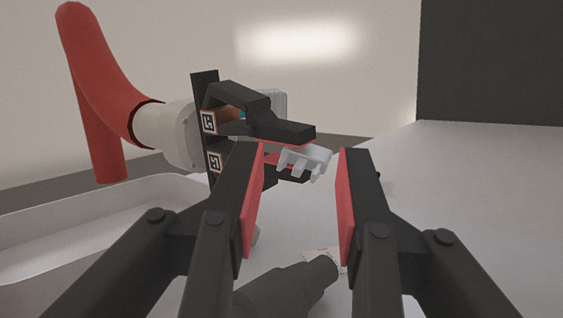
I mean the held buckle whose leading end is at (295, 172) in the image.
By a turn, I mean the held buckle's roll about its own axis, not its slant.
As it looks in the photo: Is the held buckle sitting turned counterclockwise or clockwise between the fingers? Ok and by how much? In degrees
19.0° clockwise
